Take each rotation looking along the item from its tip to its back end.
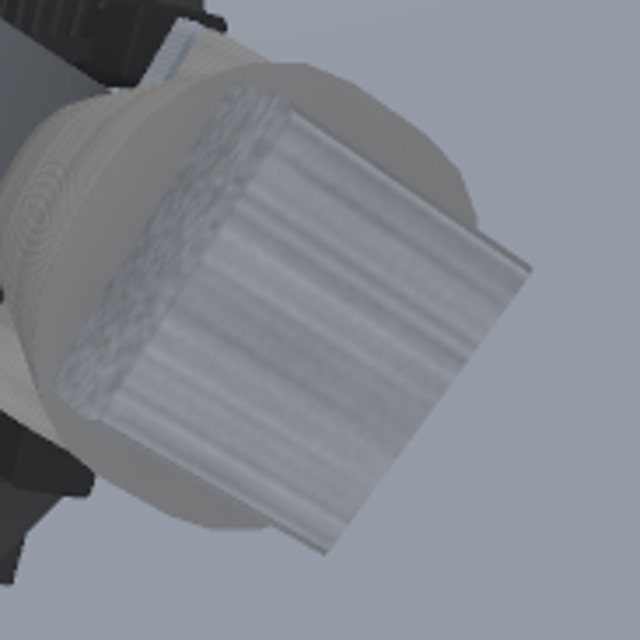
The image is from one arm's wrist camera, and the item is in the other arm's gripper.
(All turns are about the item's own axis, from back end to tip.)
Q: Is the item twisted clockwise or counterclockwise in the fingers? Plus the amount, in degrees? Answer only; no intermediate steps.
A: Clockwise, 17°
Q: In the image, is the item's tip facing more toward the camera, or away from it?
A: Toward
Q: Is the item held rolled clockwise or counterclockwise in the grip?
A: Clockwise
